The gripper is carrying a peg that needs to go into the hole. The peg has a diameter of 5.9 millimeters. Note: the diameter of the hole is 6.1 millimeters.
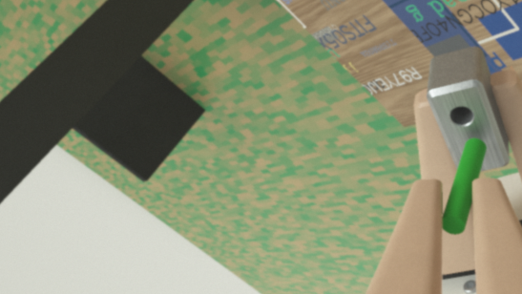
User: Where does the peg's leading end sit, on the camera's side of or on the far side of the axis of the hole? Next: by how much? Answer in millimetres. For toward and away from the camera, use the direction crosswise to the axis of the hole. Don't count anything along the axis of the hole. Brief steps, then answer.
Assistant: Leading end at (475, 147), hole at (461, 116)
Gap along the axis ≈ 3.0 mm
Pushed straight in, it lands at (475, 139)
Its miss has a component of 23.0 px away from the camera
Scale that way ≈ 2.92 px/mm
Offset = 23.0 / 2.92 = 7.9 mm
Answer: Far side, 7.9 mm
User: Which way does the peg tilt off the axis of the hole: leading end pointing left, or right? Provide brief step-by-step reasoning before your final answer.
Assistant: Leading end at (475, 147)
30 mm back along its center line: (453, 223)
If it were straight, that would be at (474, 229)
The difference has a component of 21.5 px left
At about 4.28 px/mm, that's 21.5 / 4.28 = 5.0 mm
Its rear end leans asin(5.0 / 30) = 10° that way, so its leading end points right
Answer: Right
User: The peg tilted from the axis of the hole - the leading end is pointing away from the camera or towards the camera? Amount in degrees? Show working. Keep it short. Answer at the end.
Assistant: Leading end at (475, 147)
30 mm back along its center line: (453, 223)
If it were straight, that would be at (474, 229)
The difference has a component of 4.0 px towards the camera
At about 2.95 px/mm, that's 4.0 / 2.95 = 1.4 mm
Its rear end leans asin(1.4 / 30) = 3° that way, so its leading end points away from the camera
Answer: Away, 3°
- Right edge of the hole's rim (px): (473, 116)
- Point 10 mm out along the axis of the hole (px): (460, 140)
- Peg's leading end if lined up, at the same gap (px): (461, 123)
